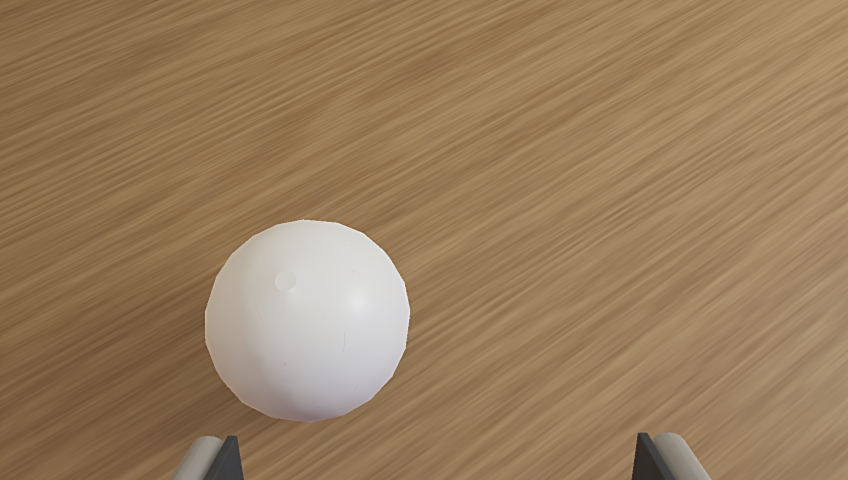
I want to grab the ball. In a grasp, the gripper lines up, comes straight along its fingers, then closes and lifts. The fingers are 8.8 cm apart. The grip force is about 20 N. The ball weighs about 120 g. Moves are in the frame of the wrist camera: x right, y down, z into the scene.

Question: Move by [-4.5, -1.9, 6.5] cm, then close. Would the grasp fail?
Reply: No.

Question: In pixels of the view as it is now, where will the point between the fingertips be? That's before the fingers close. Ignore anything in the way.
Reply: [304, 331]

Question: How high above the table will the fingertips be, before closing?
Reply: 4.5 cm
